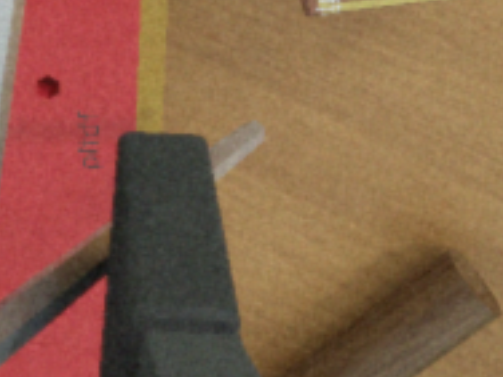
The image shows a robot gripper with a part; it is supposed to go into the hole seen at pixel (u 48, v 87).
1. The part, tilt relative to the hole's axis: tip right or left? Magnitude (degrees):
Right, 19°
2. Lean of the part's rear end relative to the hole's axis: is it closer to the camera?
Yes
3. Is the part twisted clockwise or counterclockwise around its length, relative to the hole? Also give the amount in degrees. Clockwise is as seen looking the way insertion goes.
Can't tell exactly from this view: somewhere between 9° clockwise and 20° counterclockwise. A closer look or another angle would help.
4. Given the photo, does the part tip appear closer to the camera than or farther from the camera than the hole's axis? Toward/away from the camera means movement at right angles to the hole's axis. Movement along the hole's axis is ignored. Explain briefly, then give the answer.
Tip at [254, 131], hole at [48, 87]
Gap along the axis ≈ 2.9 mm
Pushed straight in, it lands at [251, 119]
Its miss has a component of 35.4 px farther from the camera
Scale that way ≈ 6.42 px/mm
Offset = 35.4 / 6.42 = 5.5 mm
So: Farther
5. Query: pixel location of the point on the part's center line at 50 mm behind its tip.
[127, 231]
